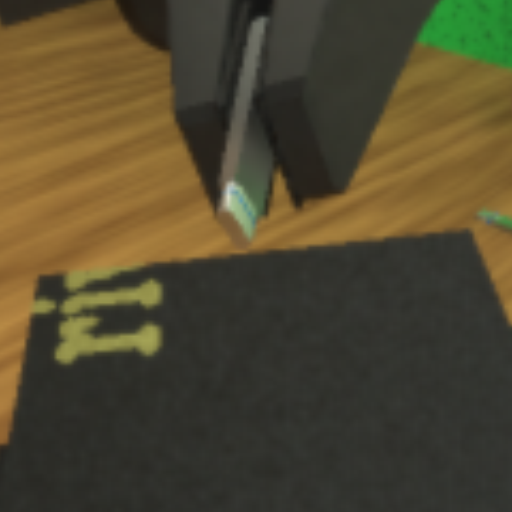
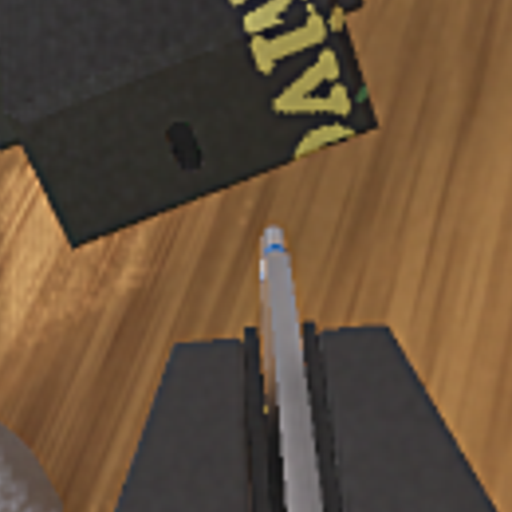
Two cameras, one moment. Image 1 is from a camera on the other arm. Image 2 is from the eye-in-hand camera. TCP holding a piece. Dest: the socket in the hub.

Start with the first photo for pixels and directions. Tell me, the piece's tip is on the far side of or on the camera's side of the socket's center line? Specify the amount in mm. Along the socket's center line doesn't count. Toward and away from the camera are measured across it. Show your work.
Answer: The first photo: tip at (234, 230), socket at (291, 352)
The second photo: tip at (272, 251), socket at (185, 147)
Let g be the gap along the axis, d the offset away from the first photo's camera, and s the offset to the right in the first photo
s ≈ -3.8 mm
In the first photo it looks 12.2 mm out along the axis: 0.51 g - 0.86 d - 0.03 s = 12.2
In the second photo it looks 10.5 mm out along the axis: 0.48 g + 0.88 d + 0.02 s = 10.5
Solving: g = 22.9 mm, d = -0.5 mm
=> 0.5 mm to the camera's side

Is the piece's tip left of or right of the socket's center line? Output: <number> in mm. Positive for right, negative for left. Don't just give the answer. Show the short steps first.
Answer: Tip at (234, 230), socket at (291, 352)
Gap along the axis ≈ 23.0 mm
Pushed straight in, it lands at (244, 352)
Its miss has a component of 46.8 px left
Scale that way ≈ 12.47 px/mm
Offset = 46.8 / 12.47 = 3.8 mm
=> -3.8

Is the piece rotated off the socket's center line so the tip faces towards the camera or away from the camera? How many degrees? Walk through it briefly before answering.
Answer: Tip at (234, 230)
20 mm back along its center line: (254, 132)
If it were straight, that would be at (227, 150)
The difference has a component of 15.7 px towards the camera
At about 8.77 px/mm, that's 15.7 / 8.77 = 1.8 mm
Its back end leans asin(1.8 / 20) = 5° that way, so its tip points away from the camera
=> 5° away

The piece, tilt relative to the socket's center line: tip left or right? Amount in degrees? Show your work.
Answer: Tip at (234, 230)
20 mm back along its center line: (254, 132)
If it were straight, that would be at (227, 150)
The difference has a component of 29.0 px right
At about 9.47 px/mm, that's 29.0 / 9.47 = 3.1 mm
Its back end leans asin(3.1 / 20) = 9° that way, so its tip points left
=> 9° left

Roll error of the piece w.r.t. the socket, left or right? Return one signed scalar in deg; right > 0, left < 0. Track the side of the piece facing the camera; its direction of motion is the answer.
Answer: -23
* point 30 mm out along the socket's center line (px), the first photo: (270, 200)
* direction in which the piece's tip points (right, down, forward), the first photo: [-0.10, 0.56, -0.82]
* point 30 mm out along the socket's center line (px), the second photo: (248, 320)
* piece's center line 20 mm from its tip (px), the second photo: (285, 394)
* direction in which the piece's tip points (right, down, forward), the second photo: [-0.02, -0.46, 0.89]
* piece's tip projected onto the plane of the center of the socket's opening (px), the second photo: (219, 129)

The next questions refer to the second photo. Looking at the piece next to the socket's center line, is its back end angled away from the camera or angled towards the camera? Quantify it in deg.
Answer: 5° towards

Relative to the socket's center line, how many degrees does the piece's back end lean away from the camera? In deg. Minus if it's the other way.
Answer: -5
